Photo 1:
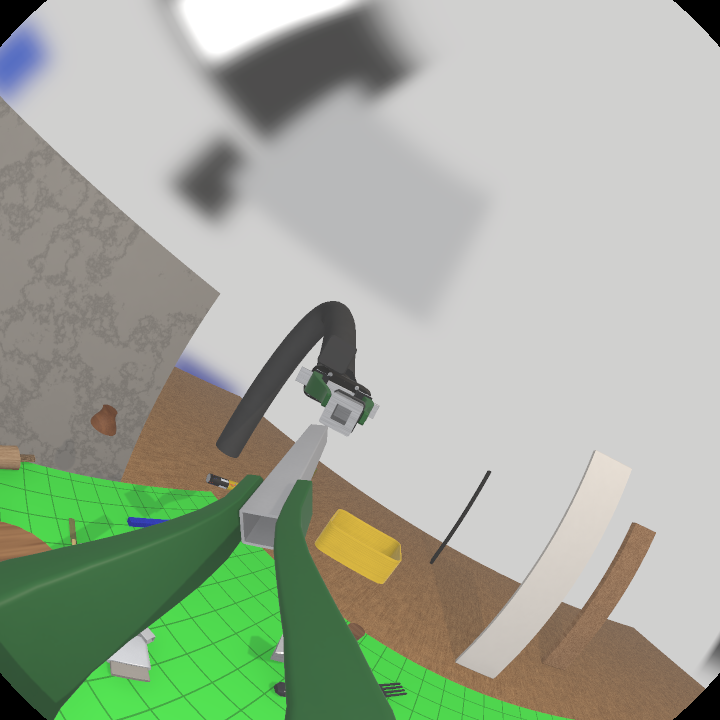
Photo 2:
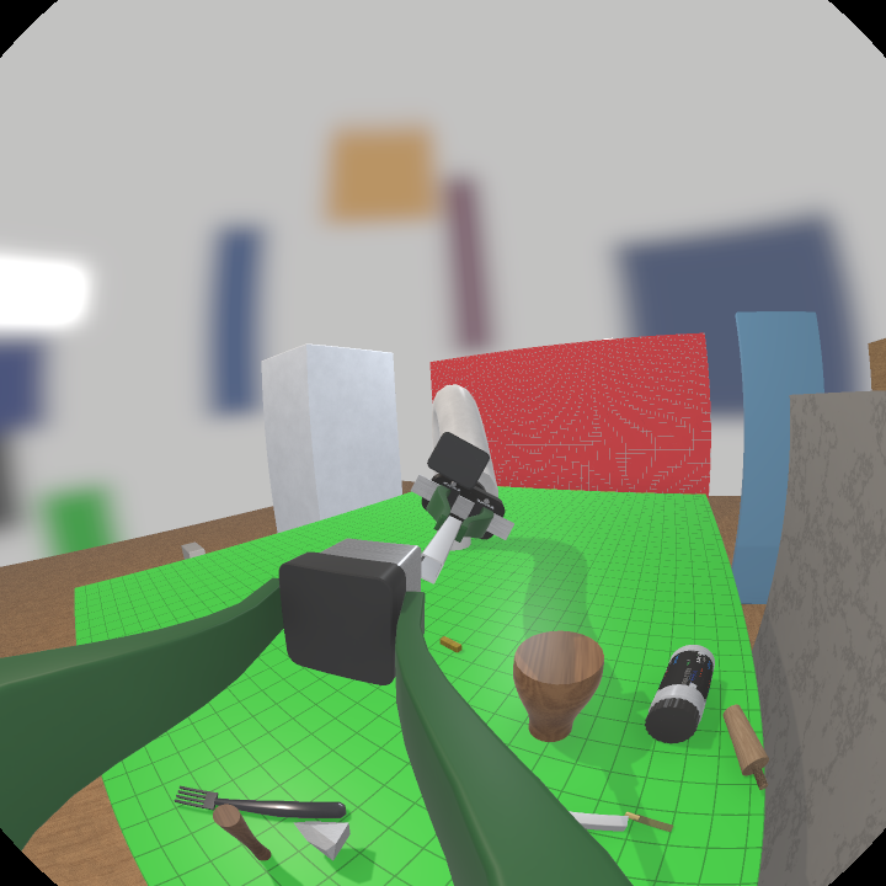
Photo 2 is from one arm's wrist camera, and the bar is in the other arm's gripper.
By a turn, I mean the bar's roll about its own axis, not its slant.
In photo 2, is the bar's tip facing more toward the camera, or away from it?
toward

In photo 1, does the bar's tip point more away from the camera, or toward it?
away

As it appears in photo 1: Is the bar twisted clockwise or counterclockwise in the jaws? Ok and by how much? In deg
clockwise, 2.8°
